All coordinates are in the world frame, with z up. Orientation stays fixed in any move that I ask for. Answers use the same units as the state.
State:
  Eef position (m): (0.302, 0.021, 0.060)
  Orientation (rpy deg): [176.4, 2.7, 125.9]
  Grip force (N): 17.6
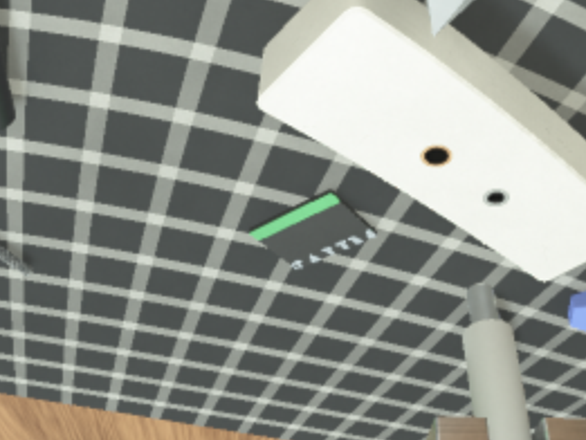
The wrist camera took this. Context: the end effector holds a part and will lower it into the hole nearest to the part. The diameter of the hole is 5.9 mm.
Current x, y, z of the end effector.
(0.302, 0.021, 0.060)

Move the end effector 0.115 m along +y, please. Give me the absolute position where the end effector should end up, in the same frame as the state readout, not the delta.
(0.302, 0.136, 0.060)

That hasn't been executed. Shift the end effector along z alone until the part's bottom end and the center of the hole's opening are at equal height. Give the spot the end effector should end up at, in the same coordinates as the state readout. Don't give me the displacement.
(0.302, 0.021, 0.019)
